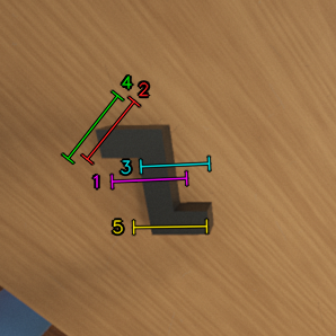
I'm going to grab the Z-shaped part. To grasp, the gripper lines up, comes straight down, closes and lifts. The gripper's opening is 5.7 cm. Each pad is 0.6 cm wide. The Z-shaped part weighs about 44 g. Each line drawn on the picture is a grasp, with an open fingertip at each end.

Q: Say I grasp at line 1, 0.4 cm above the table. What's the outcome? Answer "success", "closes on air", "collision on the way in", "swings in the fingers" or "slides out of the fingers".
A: success
